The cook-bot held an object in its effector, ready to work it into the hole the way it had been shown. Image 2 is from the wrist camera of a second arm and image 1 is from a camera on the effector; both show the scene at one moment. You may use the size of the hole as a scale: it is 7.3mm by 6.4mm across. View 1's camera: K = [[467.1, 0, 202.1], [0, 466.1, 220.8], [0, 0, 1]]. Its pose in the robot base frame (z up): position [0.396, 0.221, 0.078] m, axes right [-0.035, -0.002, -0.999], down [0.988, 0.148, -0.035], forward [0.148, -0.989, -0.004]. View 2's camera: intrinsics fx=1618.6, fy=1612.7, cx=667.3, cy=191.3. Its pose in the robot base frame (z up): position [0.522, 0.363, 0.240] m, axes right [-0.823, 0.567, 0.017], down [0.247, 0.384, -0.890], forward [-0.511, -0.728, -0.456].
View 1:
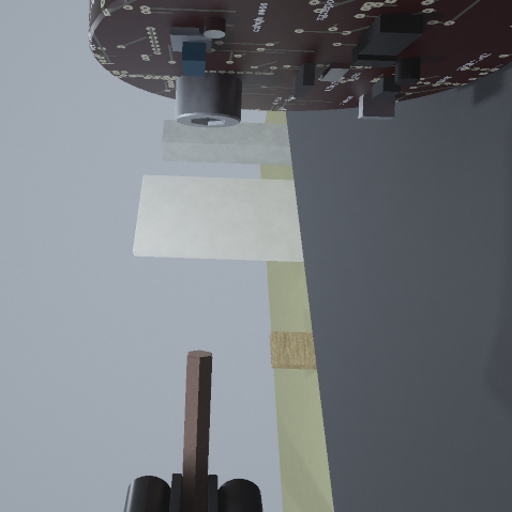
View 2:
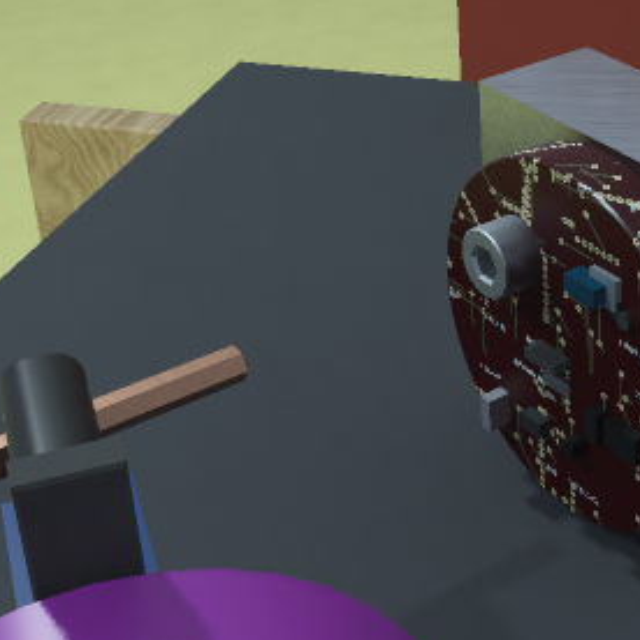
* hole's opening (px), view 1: (207, 121)
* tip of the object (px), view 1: (199, 353)
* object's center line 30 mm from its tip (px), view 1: (194, 480)
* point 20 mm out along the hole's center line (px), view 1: (204, 207)
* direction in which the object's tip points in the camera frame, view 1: [0.04, -1.00, -0.01]
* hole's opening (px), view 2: (483, 264)
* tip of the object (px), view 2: (240, 362)
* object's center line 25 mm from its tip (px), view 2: (109, 414)
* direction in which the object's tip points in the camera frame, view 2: [0.74, -0.29, 0.61]
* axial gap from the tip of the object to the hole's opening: 54.5 mm
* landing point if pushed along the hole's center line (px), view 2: (484, 265)
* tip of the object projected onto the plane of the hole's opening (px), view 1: (207, 121)
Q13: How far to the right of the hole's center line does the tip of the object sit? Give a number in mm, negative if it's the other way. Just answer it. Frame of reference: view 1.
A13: 0.0
